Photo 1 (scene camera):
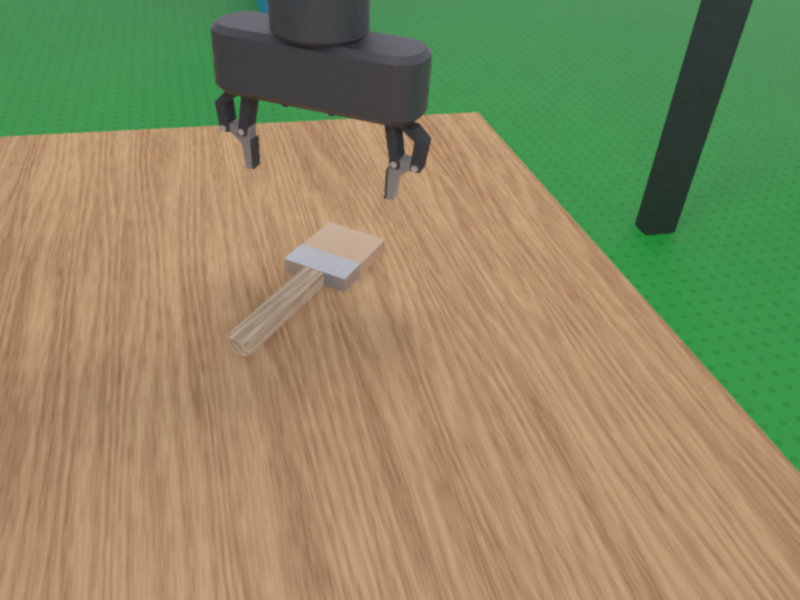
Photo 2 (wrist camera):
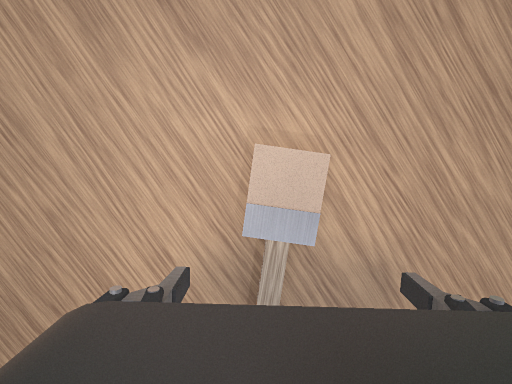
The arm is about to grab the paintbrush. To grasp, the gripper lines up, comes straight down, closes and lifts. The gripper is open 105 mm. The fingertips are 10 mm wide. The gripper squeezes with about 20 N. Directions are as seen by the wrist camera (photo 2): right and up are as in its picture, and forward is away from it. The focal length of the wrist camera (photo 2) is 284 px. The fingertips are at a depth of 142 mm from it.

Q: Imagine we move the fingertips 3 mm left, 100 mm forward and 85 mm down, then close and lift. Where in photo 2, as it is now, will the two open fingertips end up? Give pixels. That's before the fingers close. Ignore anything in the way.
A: (214, 341) and (337, 344)

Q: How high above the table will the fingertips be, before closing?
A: 3 mm

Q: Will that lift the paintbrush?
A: Yes.

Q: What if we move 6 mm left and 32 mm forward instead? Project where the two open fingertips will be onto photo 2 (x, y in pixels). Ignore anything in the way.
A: (192, 260) and (364, 265)

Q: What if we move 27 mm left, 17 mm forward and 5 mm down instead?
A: (149, 276) and (337, 281)

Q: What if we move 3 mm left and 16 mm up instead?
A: (184, 244) and (394, 249)

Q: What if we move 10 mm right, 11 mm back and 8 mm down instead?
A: (205, 299) and (433, 306)

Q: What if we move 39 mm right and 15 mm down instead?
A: (268, 306) and (479, 312)
